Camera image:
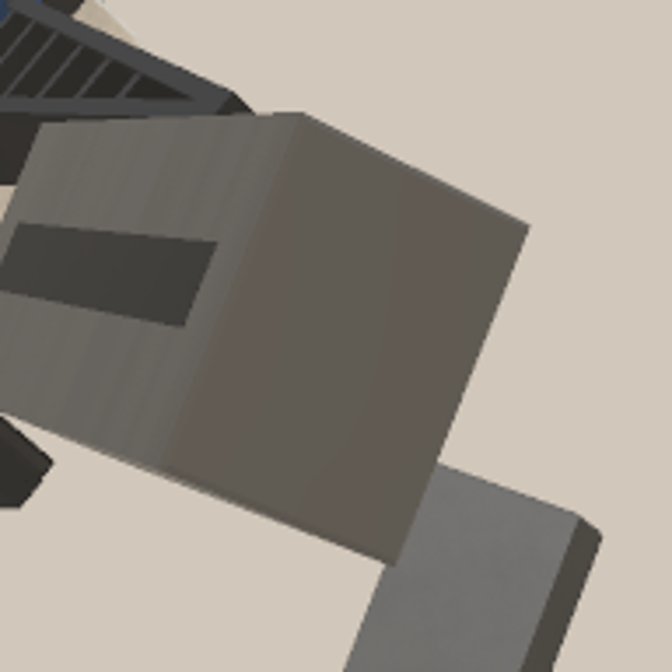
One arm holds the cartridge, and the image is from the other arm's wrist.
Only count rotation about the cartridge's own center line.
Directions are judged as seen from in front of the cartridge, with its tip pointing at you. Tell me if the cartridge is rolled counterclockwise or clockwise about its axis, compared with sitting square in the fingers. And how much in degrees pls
Counterclockwise, 17°
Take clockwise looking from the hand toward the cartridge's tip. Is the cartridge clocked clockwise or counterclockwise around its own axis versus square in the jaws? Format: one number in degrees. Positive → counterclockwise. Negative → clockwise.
-17
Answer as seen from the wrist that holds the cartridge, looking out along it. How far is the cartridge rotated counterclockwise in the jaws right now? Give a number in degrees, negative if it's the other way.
-17
